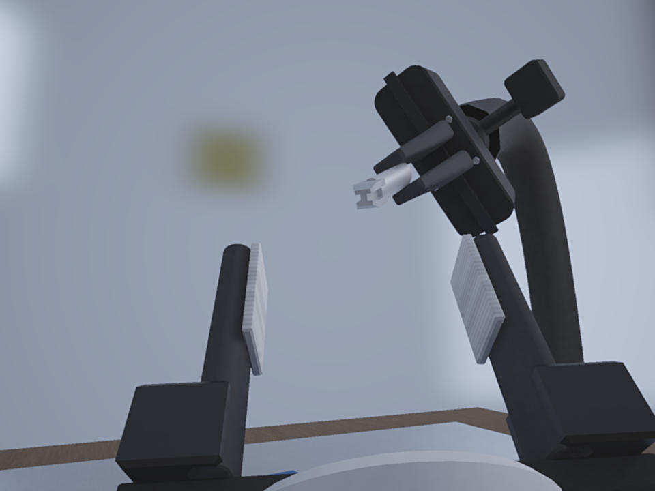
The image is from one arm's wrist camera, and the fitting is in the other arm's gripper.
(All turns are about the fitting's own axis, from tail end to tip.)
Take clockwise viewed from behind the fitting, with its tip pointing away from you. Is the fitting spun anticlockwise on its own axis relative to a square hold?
yes
